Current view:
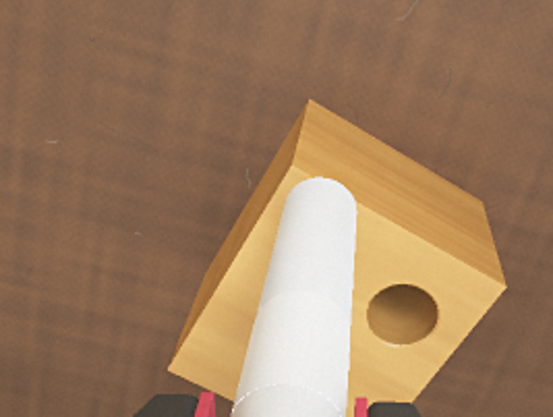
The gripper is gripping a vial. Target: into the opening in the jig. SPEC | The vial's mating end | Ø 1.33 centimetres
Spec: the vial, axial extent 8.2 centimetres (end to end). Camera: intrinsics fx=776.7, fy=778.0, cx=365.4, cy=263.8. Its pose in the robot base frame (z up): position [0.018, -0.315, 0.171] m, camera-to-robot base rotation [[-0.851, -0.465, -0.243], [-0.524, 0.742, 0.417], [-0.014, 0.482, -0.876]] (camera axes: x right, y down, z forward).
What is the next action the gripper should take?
Move the vial 16 mm right and 23 mm away from the camera. Then push it straight in.

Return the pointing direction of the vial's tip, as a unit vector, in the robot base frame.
[0.00, 0.00, -1.00]

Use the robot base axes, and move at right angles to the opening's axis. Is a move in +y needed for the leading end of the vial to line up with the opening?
Yes

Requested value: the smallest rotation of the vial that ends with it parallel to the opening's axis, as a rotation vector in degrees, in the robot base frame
[0, 0, 0]

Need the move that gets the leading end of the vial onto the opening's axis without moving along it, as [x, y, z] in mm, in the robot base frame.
[-25.7, 12.2, 0.0]

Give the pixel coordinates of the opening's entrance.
(402, 316)

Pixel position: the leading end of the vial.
(320, 209)

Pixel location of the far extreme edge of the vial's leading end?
(320, 238)

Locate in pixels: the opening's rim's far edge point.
(400, 346)

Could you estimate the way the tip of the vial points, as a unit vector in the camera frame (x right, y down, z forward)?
[0.01, -0.48, 0.88]

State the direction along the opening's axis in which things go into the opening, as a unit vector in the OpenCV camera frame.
[0.01, -0.48, 0.88]

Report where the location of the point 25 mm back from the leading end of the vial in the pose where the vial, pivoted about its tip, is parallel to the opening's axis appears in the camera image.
(310, 276)

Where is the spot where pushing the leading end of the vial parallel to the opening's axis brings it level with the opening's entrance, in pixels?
(321, 206)
